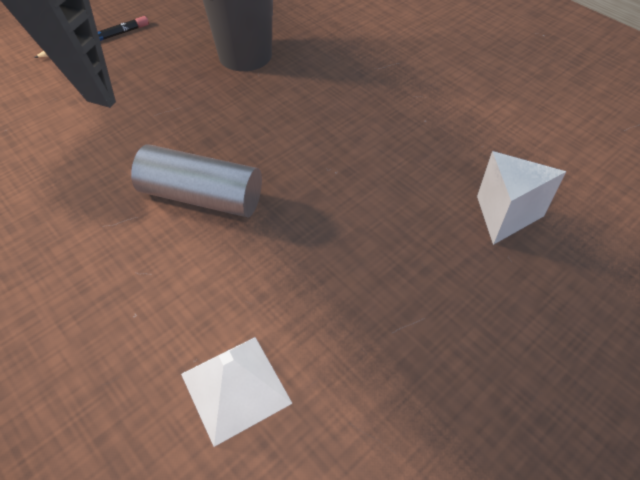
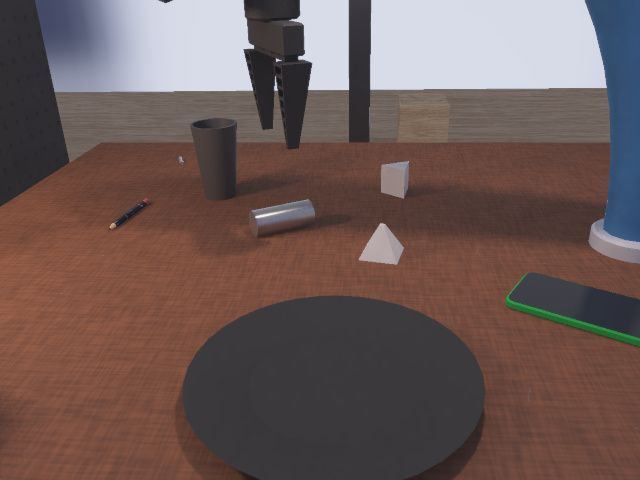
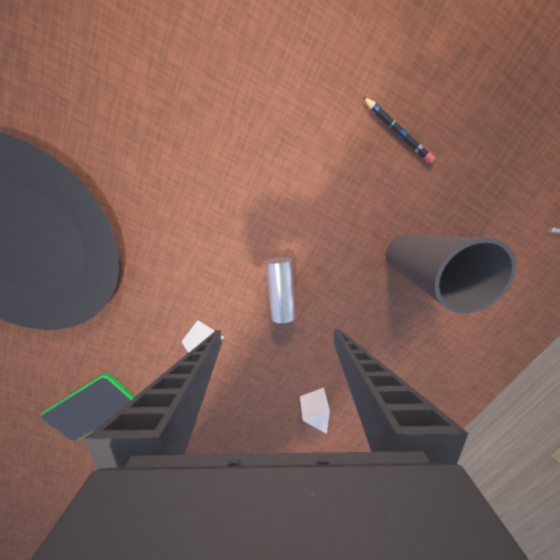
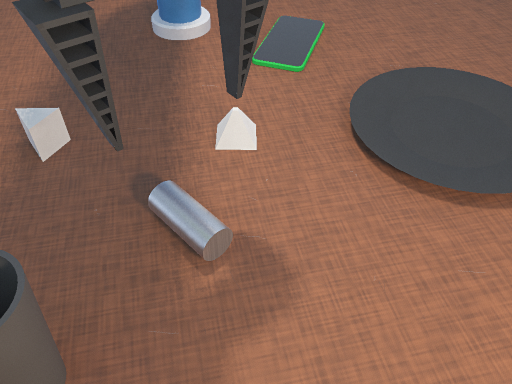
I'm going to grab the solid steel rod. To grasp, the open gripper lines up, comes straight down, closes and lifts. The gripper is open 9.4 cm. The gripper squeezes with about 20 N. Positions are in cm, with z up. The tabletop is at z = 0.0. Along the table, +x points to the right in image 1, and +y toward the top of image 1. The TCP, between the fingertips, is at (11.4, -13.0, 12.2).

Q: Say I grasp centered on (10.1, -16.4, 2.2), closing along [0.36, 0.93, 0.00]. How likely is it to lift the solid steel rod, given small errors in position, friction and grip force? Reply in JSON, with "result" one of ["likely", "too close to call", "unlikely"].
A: {"result": "unlikely"}
